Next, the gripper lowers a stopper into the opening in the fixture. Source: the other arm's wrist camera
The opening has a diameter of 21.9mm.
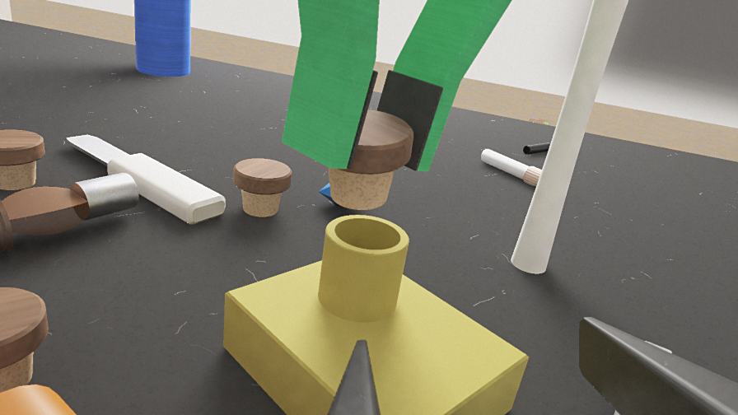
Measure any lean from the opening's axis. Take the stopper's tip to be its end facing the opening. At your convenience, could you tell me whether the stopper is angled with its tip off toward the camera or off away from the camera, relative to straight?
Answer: Away
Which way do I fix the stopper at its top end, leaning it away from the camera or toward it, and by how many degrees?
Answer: Away from the camera, 7°
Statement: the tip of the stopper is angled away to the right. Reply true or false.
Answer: true
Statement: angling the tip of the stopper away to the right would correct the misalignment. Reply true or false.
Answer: false
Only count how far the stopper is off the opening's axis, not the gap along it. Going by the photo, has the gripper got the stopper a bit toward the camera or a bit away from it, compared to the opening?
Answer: A bit away from the camera, 4.7 mm.
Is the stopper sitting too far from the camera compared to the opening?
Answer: Yes
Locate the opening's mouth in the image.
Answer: [367, 233]
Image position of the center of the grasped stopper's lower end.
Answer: [358, 195]
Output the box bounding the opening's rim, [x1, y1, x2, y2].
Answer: [334, 218, 400, 249]
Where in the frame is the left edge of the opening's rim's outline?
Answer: [334, 228]
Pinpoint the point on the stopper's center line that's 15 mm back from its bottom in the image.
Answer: [362, 153]
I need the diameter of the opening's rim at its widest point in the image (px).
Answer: 67
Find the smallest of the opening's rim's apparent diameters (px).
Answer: 30
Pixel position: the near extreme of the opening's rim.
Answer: [365, 249]
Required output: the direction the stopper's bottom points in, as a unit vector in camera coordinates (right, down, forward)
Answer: [-0.08, 0.85, 0.52]
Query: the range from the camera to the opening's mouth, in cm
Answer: 17.4 cm
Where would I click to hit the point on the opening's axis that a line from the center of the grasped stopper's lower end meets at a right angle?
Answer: [372, 203]
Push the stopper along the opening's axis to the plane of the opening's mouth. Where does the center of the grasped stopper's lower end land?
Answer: [354, 224]
